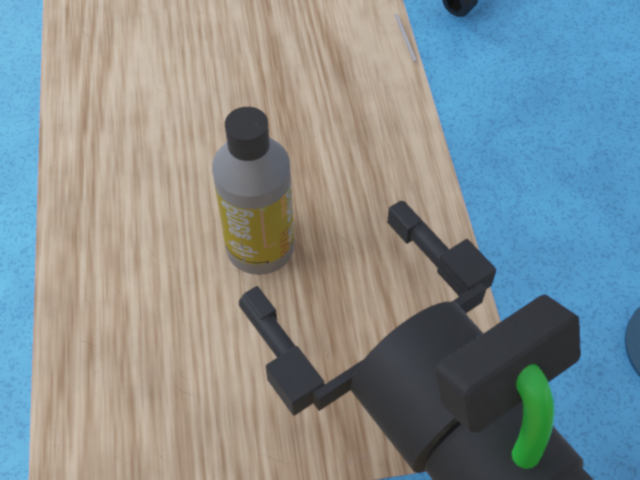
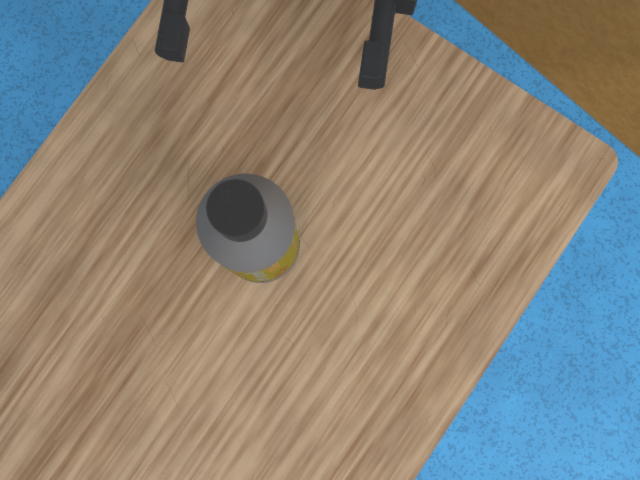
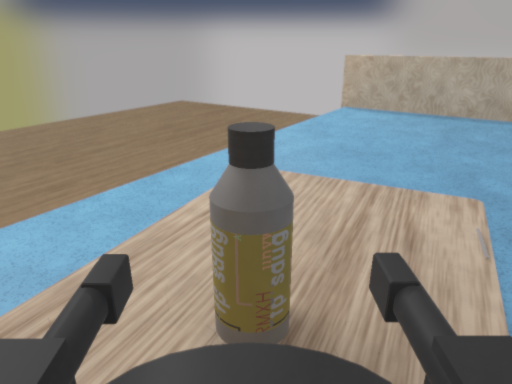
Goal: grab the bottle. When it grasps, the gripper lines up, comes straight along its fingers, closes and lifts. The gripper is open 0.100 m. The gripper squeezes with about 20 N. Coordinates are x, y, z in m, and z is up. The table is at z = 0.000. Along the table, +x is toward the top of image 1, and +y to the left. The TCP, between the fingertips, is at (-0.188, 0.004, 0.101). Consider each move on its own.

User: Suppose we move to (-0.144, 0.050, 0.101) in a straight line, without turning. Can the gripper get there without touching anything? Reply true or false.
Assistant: true

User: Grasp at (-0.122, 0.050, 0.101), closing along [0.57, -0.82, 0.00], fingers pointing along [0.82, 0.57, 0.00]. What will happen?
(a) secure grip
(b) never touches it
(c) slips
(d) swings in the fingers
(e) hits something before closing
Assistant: a

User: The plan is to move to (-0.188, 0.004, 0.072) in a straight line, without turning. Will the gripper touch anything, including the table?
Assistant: No.

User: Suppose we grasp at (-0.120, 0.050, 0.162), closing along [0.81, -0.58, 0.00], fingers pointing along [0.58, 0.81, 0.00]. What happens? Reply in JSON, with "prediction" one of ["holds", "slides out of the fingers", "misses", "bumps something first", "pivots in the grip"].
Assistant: {"prediction": "misses"}

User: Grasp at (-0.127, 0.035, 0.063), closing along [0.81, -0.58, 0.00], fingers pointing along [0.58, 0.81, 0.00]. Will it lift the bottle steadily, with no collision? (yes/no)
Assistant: no

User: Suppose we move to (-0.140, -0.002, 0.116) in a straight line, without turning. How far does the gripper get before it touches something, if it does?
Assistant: All the way

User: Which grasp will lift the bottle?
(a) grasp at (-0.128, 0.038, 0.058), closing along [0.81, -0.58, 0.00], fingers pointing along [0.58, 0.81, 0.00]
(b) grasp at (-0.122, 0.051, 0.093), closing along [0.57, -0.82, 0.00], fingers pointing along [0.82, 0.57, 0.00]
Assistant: (b)
